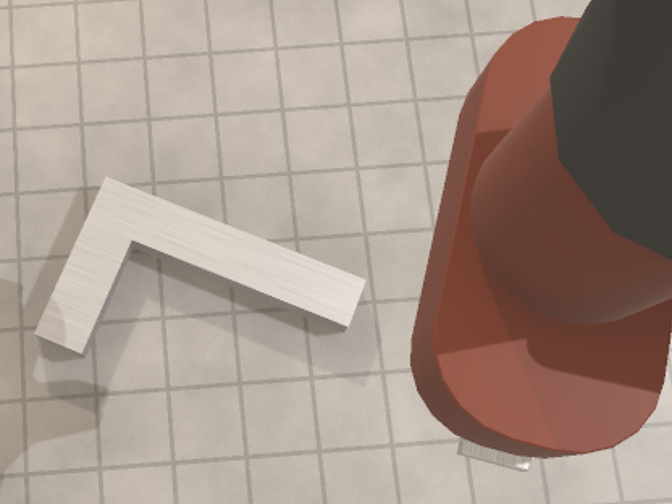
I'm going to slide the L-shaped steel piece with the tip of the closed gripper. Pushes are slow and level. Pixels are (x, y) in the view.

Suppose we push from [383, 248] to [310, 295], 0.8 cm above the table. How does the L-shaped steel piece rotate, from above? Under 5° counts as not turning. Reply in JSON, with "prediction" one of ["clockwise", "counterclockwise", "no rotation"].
{"prediction": "clockwise"}
